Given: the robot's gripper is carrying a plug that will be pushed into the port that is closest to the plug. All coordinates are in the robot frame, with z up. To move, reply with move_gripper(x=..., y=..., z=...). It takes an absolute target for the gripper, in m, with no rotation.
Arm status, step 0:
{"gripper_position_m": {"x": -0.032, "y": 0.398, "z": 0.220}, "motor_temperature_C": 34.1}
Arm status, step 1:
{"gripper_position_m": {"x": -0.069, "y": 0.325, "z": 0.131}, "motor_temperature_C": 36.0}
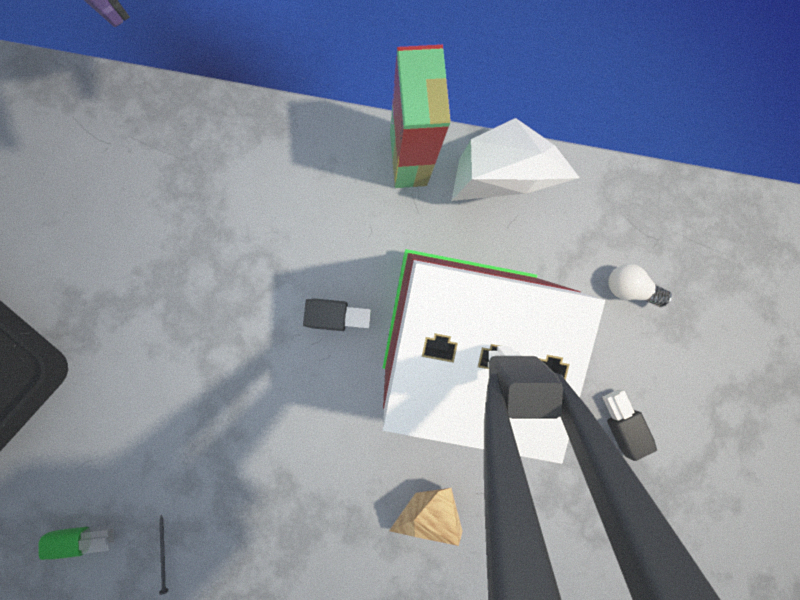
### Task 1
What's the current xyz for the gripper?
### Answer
{"x": -0.069, "y": 0.325, "z": 0.131}
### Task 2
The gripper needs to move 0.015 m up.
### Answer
move_gripper(x=-0.069, y=0.325, z=0.146)
